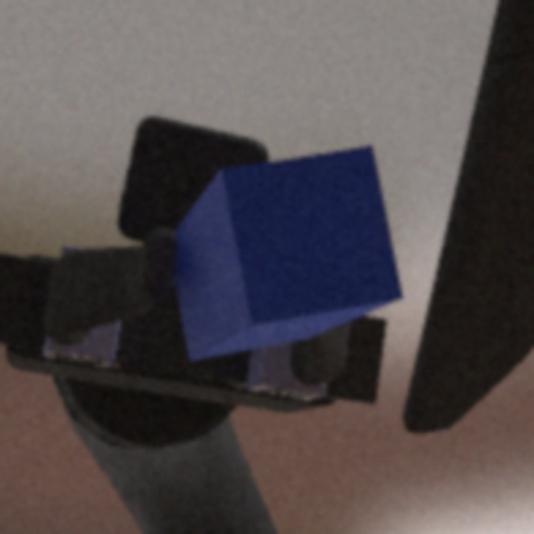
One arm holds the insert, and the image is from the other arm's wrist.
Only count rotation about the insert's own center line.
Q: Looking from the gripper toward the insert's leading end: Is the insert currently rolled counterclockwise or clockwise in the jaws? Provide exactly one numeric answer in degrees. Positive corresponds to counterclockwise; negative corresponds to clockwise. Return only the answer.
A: -19.6

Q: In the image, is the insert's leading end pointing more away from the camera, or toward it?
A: Toward

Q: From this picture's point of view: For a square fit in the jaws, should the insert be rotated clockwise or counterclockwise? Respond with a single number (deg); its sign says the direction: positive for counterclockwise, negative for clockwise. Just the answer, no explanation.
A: -19.6

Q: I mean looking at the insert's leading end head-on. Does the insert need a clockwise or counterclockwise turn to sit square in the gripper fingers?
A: Clockwise
